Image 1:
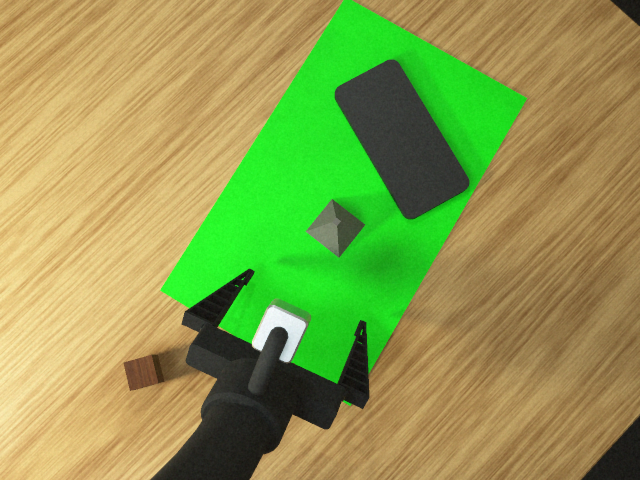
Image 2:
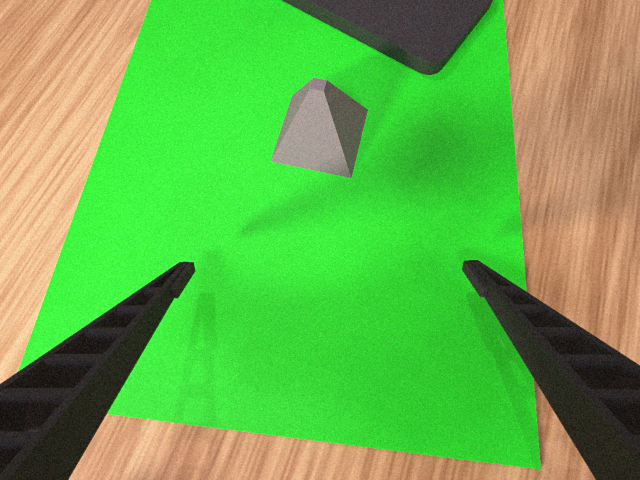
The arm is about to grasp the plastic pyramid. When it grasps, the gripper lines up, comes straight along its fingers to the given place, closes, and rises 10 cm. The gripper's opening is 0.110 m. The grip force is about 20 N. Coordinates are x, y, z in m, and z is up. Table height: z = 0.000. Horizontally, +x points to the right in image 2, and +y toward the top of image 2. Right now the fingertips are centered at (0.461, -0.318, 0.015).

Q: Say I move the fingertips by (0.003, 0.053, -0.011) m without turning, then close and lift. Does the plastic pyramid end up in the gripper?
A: No.
